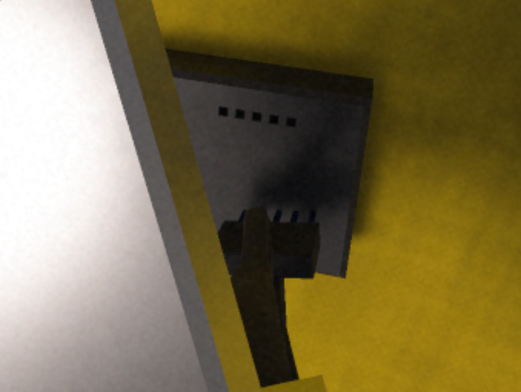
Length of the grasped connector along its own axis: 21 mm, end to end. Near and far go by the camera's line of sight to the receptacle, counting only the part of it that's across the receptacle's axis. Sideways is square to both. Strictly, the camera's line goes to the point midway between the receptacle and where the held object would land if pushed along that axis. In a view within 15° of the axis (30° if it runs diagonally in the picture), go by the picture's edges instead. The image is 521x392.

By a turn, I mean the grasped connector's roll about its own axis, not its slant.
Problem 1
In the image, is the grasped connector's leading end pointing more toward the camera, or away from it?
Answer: away

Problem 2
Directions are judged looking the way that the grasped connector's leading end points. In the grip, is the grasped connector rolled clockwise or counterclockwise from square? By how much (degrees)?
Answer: clockwise, 10°

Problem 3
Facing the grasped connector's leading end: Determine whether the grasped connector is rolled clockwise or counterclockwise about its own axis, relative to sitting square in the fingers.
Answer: counterclockwise

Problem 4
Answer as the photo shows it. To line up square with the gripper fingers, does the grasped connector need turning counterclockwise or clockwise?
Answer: counterclockwise

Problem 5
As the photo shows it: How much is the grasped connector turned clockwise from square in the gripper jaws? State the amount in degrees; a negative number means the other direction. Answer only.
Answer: 10
